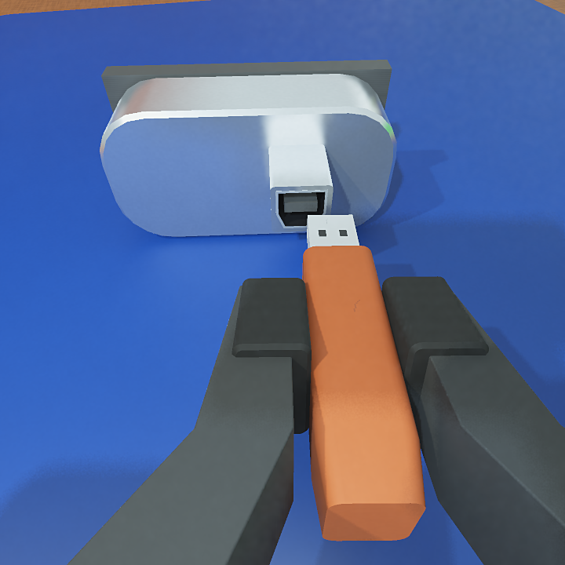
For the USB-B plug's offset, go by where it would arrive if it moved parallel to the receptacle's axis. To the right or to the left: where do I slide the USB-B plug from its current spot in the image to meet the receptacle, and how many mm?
To the left, 5 mm
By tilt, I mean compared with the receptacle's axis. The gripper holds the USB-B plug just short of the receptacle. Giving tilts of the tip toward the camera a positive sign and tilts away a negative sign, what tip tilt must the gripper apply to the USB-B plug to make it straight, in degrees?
+5.8°
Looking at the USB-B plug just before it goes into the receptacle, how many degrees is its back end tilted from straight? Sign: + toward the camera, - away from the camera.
+5.8°
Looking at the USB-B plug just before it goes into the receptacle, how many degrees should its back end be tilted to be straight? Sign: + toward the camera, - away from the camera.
-5.8°
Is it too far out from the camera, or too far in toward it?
Too far out from the camera, 1 mm.
